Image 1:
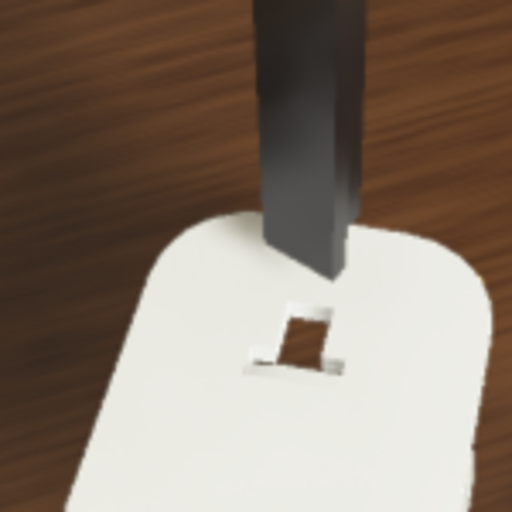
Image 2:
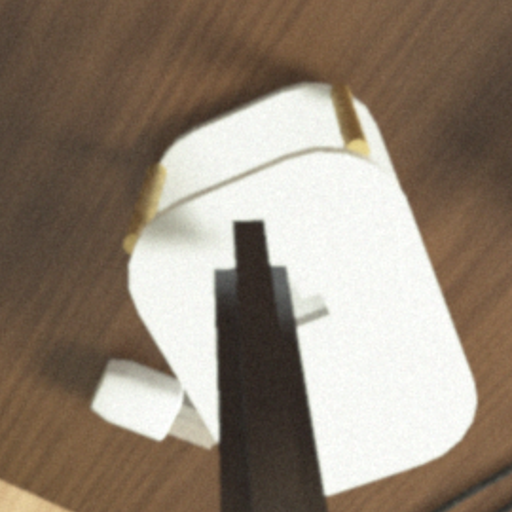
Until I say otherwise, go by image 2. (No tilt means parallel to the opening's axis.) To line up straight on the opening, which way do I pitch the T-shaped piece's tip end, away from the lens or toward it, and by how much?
Away from the lens, 4.5°
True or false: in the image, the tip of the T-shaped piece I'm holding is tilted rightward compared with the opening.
False
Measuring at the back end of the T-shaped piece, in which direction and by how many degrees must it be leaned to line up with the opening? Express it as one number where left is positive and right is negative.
+3.4°
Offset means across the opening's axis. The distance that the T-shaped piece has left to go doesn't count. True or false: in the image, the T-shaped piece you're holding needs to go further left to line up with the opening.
False
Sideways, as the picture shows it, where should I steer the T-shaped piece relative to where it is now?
Further right
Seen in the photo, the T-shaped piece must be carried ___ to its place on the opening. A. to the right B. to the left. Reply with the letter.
A
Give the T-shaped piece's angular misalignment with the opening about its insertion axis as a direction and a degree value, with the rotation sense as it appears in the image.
clockwise 22.6 deg
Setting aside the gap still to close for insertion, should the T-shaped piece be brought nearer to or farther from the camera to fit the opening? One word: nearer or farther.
farther
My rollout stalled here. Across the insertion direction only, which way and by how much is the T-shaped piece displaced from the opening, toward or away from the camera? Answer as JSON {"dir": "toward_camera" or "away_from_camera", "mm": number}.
{"dir": "toward_camera", "mm": 15.2}
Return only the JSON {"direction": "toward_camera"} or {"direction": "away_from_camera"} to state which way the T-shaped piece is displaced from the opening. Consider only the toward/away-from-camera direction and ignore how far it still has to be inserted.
{"direction": "toward_camera"}
